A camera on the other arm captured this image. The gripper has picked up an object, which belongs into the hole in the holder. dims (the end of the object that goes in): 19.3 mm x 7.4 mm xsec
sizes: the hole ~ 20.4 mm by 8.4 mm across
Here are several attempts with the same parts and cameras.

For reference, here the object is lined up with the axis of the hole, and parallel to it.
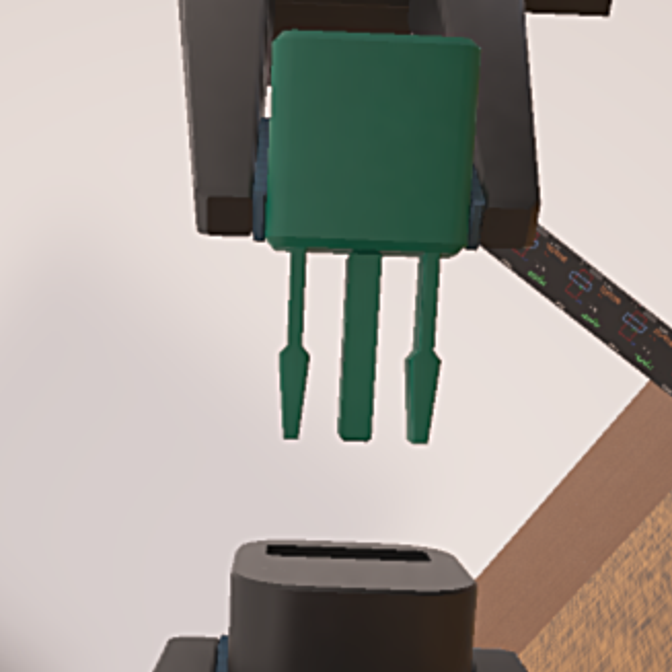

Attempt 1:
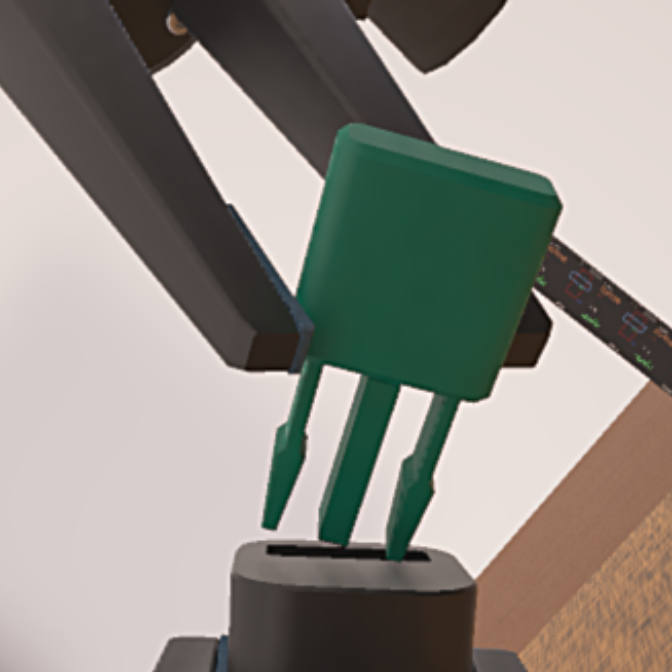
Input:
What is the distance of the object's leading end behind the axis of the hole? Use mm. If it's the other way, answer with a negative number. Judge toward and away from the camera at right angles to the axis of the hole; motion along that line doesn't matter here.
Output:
-3

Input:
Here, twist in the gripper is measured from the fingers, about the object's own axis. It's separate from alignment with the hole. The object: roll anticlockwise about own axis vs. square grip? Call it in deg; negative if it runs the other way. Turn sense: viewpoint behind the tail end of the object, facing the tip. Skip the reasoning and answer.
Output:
-27.5
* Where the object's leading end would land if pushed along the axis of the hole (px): (330, 556)

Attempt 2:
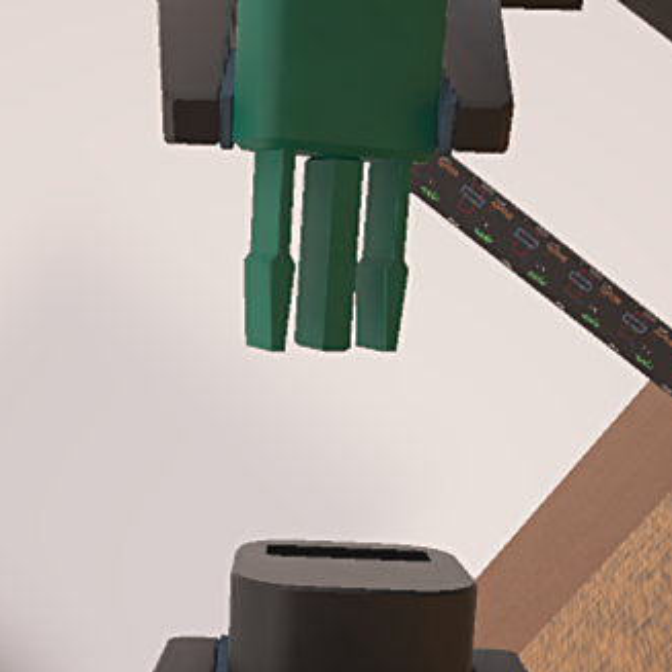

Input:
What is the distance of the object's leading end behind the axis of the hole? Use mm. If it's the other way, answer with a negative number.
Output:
2

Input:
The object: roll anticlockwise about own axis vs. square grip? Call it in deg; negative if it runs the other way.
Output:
27.3
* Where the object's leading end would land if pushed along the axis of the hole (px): (311, 548)
